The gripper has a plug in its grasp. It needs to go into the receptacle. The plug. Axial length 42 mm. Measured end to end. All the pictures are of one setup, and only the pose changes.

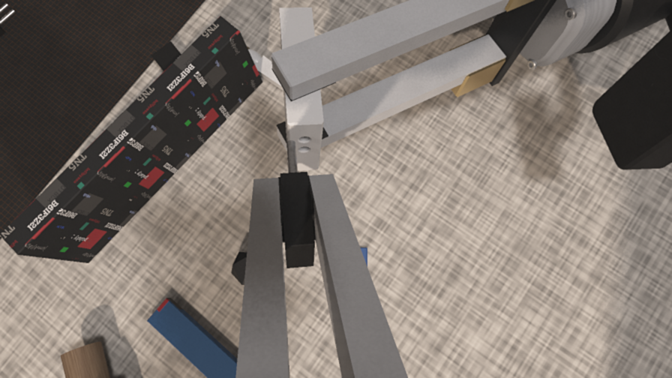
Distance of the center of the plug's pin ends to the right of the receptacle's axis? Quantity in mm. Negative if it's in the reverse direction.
-5.0
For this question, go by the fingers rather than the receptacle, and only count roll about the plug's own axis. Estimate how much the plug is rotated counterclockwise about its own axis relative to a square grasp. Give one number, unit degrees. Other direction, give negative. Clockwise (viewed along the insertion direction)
0
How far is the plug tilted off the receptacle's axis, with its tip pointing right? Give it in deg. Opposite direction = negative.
-1

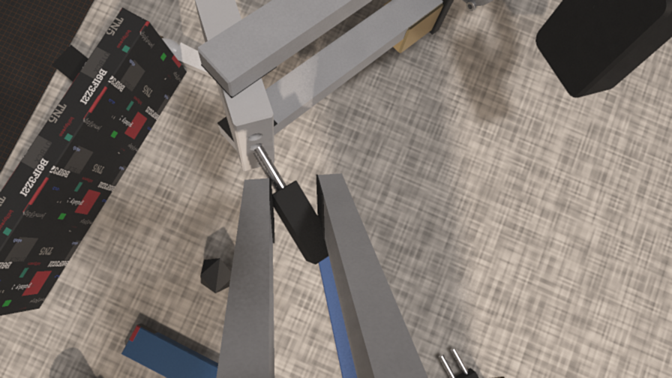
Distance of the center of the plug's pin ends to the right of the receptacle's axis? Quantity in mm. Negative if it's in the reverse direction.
-0.3
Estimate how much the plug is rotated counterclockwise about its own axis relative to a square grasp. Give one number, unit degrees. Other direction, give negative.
-8
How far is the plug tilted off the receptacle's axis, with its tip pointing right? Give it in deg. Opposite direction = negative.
-13

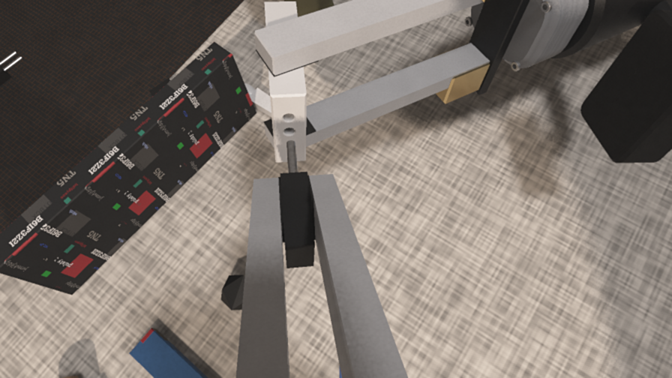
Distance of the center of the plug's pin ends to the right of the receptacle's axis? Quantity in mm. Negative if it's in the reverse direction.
0.0
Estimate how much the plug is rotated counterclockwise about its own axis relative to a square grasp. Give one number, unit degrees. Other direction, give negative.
0
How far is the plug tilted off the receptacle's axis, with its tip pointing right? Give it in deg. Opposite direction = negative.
0

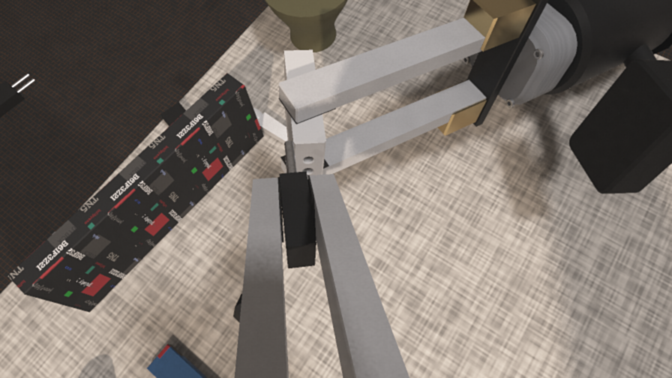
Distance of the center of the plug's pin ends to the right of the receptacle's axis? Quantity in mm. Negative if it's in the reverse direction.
-6.7
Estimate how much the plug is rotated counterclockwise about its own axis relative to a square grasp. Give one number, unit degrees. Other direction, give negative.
0
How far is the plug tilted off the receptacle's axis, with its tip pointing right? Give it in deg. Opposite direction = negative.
-1

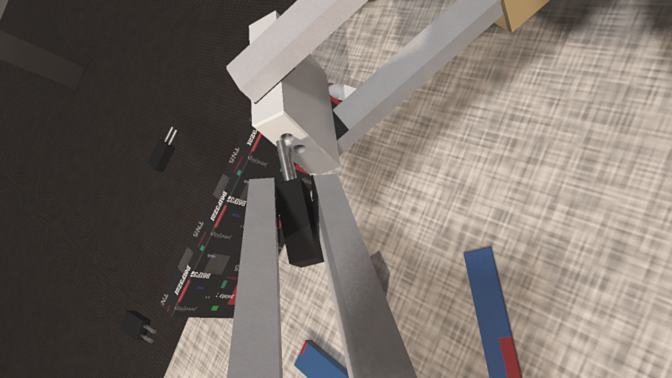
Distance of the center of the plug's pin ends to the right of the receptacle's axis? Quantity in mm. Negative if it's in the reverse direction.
-3.5
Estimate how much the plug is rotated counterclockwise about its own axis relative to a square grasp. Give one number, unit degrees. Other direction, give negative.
13
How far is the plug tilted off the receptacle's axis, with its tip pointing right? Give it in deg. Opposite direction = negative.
-7

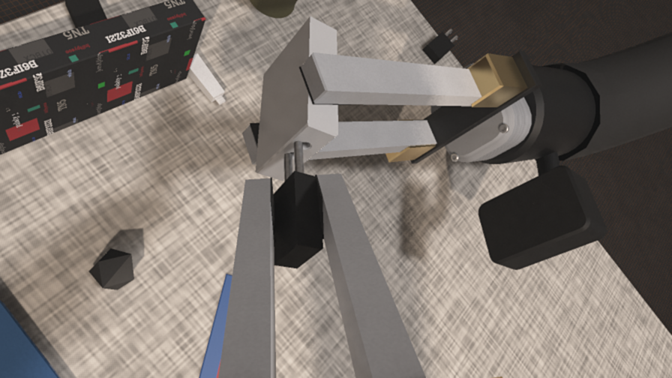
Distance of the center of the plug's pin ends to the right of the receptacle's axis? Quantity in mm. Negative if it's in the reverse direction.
-2.4
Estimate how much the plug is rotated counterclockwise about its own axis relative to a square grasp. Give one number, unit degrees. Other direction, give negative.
-28
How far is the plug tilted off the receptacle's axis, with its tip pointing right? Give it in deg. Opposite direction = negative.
-4

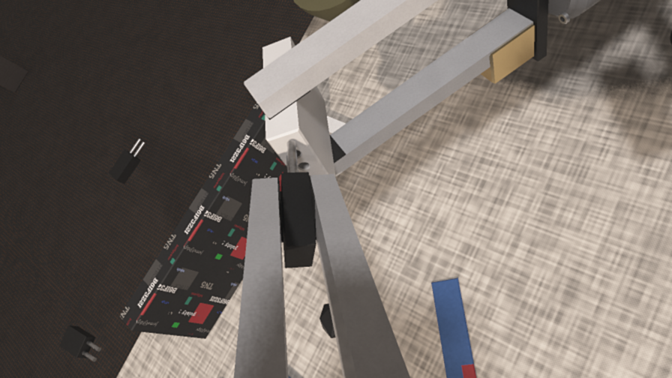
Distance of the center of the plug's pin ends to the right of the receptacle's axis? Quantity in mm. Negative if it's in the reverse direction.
-2.9
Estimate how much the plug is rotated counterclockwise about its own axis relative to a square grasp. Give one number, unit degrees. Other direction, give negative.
-3
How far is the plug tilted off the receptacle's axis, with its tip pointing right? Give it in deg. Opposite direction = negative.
0

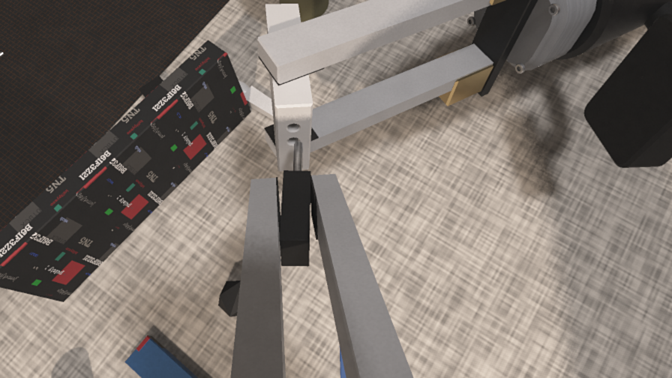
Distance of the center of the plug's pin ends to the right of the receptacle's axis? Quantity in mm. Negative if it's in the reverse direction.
1.2
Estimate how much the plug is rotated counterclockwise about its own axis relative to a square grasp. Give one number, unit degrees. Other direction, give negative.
0
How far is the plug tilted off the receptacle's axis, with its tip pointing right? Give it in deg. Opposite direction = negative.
7
